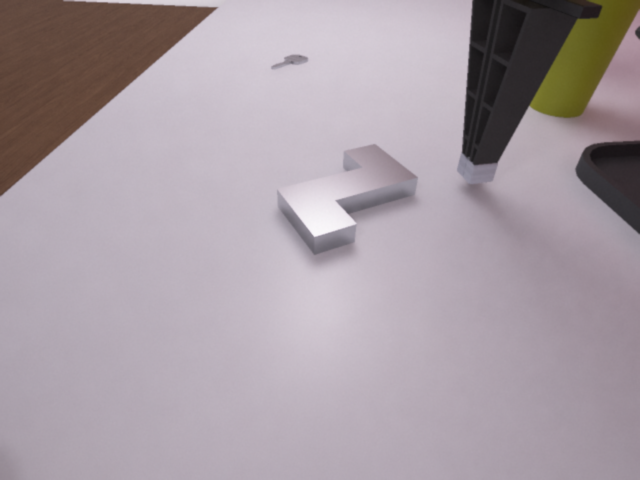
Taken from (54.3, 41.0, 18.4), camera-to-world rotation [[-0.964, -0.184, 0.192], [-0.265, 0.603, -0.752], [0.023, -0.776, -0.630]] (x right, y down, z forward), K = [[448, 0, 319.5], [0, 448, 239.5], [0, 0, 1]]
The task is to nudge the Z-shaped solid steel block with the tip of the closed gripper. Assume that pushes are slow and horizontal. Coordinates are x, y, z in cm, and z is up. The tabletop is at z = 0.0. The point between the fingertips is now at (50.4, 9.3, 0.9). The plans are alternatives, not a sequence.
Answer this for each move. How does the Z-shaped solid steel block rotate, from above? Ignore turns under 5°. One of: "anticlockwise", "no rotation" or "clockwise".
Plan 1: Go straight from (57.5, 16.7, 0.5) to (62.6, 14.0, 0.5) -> clockwise
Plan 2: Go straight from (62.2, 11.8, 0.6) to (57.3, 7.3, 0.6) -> clockwise
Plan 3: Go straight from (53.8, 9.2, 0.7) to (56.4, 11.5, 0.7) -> no rotation
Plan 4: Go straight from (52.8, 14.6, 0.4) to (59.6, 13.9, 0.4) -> anticlockwise
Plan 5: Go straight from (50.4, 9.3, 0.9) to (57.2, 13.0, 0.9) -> no rotation
